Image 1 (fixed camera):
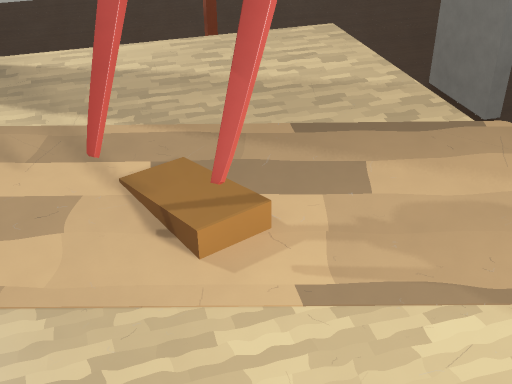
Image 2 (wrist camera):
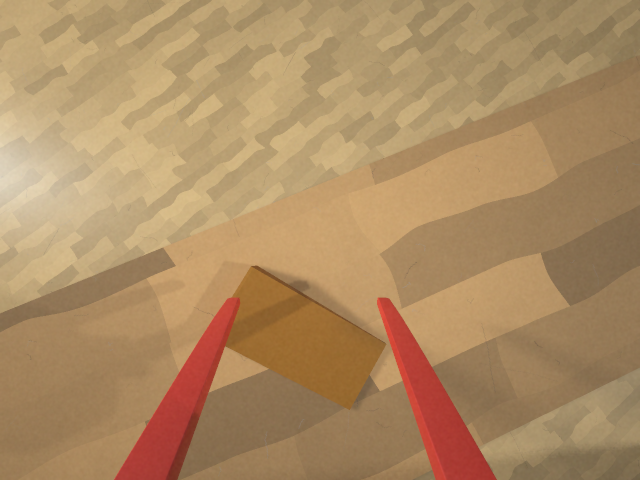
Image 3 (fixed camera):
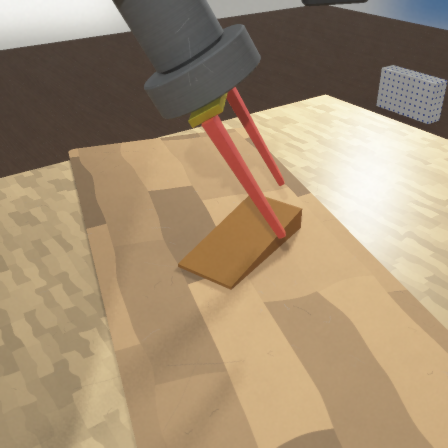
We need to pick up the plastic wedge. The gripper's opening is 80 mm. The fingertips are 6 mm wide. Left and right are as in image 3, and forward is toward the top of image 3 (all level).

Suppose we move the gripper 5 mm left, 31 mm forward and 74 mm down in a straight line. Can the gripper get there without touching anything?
No
